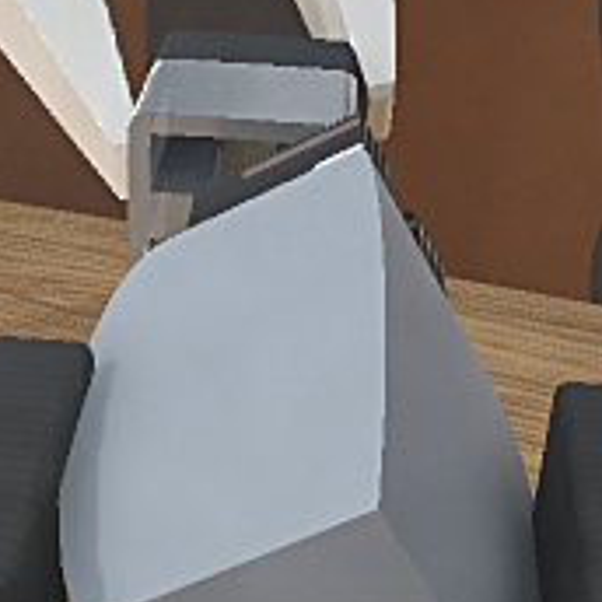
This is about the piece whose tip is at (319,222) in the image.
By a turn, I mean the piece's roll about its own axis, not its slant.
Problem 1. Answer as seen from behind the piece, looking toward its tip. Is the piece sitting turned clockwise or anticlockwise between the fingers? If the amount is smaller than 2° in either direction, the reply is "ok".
Anticlockwise
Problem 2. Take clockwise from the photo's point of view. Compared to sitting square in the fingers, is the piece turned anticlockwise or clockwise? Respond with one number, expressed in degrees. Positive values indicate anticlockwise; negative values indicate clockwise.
31
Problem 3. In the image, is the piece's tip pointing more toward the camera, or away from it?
Away
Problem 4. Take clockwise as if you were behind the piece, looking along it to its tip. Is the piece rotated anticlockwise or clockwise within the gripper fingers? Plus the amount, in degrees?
Anticlockwise, 31°
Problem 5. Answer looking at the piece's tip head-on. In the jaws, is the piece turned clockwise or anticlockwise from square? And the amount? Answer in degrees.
Clockwise, 31°
